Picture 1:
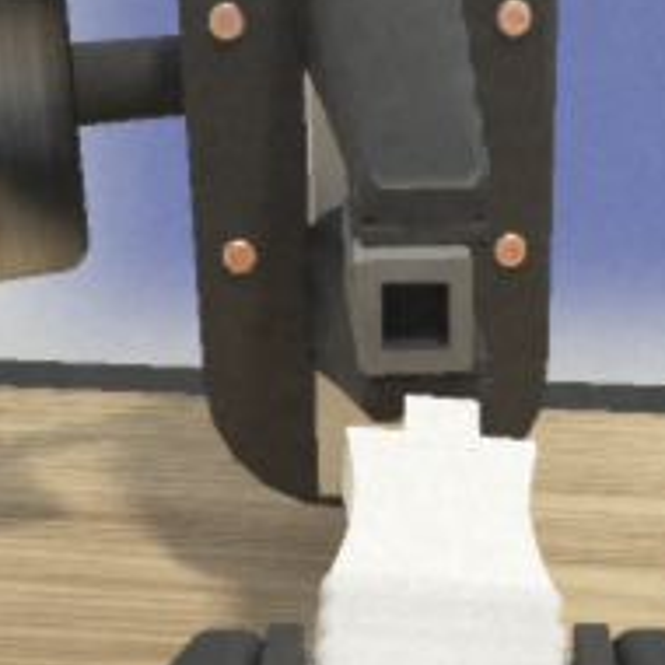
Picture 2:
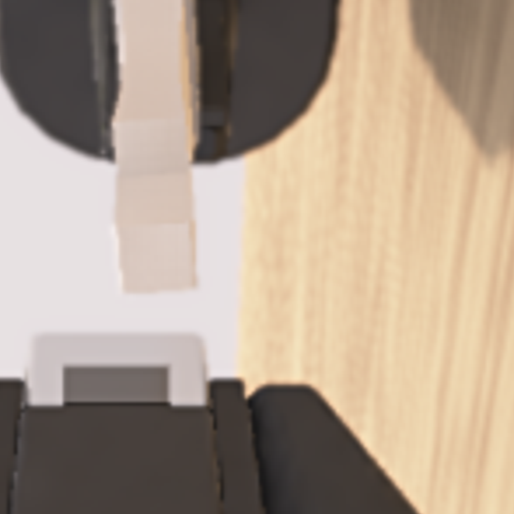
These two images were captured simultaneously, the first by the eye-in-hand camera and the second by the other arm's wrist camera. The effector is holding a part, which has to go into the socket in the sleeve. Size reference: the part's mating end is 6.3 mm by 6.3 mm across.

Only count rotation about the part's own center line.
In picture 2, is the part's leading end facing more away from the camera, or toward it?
toward

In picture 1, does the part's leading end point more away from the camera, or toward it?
away
